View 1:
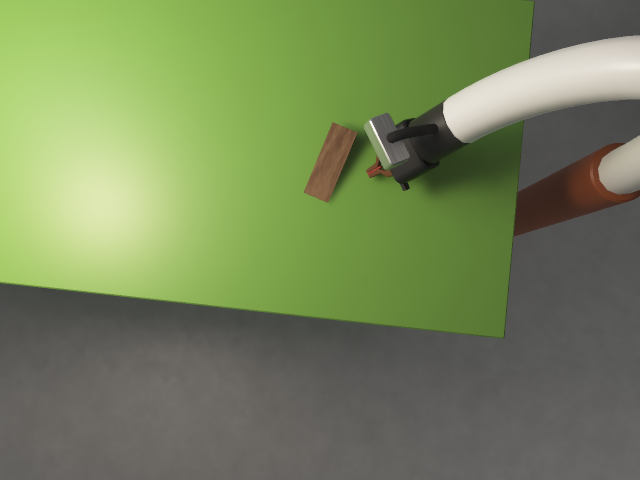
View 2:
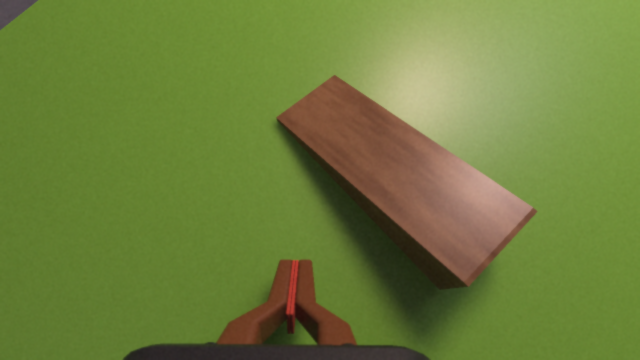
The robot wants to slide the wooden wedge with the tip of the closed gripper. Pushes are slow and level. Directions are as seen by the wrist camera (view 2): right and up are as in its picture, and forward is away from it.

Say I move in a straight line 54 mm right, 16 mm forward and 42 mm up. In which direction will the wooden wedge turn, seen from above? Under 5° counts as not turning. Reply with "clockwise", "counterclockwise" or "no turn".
clockwise
